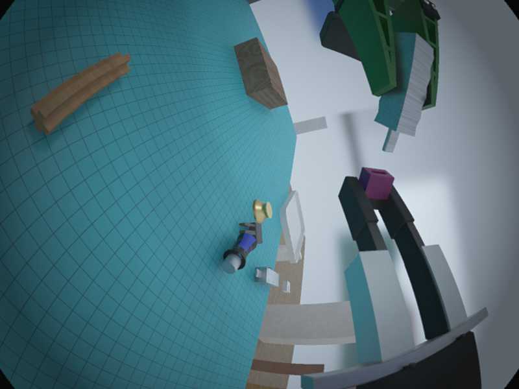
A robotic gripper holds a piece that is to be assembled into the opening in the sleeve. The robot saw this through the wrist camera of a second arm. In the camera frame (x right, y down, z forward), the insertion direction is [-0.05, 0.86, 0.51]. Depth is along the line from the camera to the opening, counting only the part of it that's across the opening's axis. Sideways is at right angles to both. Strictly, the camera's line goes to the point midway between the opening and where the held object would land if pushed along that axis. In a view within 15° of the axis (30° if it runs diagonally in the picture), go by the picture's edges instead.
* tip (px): (387, 151)
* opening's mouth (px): (378, 172)
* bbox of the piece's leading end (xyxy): [381, 149, 392, 152]
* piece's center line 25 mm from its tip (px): (400, 110)
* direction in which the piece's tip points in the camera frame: [-0.10, 0.82, 0.57]
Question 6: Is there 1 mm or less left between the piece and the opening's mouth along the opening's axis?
no
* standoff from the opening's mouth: 13.9 mm
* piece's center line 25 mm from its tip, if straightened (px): (396, 109)
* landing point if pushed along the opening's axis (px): (381, 172)
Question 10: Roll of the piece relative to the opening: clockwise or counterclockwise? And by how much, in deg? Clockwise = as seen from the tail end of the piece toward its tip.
Unclear from this view: somewhere between 2.0 degrees counterclockwise and 31.0 degrees counterclockwise. A closer look or another angle would help.
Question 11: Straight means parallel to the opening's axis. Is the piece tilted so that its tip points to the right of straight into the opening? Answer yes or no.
no
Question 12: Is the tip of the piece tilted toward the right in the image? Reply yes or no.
no
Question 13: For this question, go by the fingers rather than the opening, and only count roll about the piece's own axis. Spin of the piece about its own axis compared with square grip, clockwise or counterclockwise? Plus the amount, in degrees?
Unclear from this view: somewhere between 10.0 degrees counterclockwise and 39.0 degrees counterclockwise. I'd look again from closer, or from another side.
